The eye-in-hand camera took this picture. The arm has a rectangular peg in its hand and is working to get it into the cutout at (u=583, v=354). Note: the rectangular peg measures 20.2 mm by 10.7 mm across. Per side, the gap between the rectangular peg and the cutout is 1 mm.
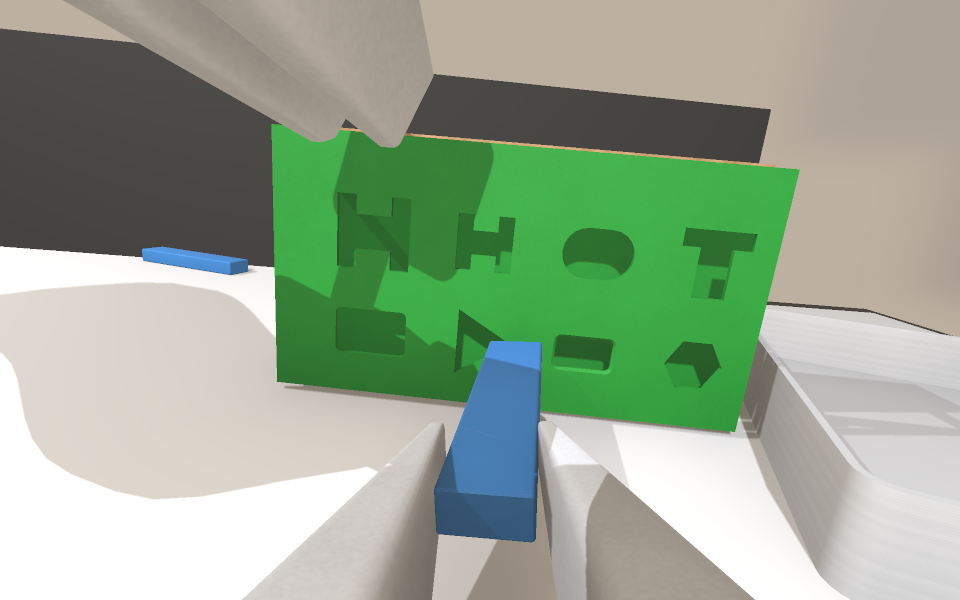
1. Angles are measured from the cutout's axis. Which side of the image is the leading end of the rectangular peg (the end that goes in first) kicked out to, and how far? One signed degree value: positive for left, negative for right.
-4.3°
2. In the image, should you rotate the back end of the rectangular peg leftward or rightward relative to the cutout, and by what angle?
Rightward, 4.3°
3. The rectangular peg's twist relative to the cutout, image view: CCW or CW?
CCW
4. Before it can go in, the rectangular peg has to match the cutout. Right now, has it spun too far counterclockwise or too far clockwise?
counterclockwise
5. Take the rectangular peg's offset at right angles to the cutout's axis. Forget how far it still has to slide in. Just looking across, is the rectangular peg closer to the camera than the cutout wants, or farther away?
closer
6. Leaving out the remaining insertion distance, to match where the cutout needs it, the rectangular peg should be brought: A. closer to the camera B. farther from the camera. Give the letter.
B
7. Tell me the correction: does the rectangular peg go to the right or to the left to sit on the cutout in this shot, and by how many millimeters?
To the right, 25.4 millimeters
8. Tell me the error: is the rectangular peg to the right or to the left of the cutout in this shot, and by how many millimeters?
To the left, 25.4 millimeters
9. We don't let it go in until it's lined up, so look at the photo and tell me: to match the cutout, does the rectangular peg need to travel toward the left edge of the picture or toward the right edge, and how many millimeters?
Toward the right edge, 25.4 mm
